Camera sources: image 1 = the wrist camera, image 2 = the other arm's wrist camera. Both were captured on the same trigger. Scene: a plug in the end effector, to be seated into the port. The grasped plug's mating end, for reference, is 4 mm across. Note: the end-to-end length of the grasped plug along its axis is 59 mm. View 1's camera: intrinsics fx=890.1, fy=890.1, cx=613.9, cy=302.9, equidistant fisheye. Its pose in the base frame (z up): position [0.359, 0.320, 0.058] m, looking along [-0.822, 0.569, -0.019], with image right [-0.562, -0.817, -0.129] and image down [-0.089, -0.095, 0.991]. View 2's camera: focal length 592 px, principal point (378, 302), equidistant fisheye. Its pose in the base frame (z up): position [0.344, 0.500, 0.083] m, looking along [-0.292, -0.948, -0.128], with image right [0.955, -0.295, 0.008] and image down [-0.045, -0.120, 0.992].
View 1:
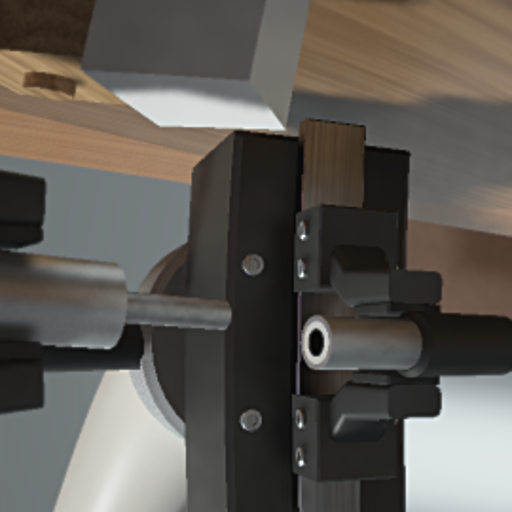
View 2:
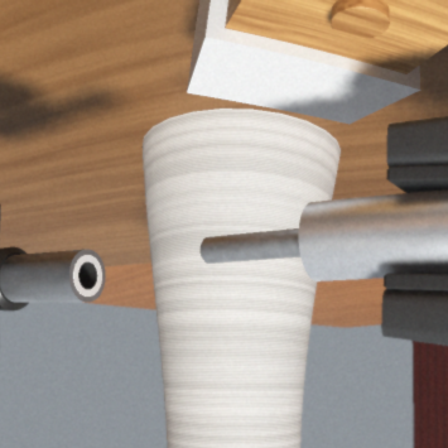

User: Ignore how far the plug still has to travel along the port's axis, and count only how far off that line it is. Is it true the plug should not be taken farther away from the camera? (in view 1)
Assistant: No
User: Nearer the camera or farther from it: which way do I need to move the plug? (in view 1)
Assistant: Farther from it.
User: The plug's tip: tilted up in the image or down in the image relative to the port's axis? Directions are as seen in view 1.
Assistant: Down
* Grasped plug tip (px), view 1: (227, 315)
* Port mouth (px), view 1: (316, 342)
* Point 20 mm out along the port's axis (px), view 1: (205, 340)
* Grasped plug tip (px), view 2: (205, 250)
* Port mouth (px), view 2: (87, 275)
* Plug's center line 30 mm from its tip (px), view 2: (400, 235)
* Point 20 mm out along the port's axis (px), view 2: (186, 272)
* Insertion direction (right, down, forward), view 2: [-0.95, 0.00, 0.30]
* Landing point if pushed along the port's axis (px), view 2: (110, 256)
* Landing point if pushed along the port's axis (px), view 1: (336, 320)
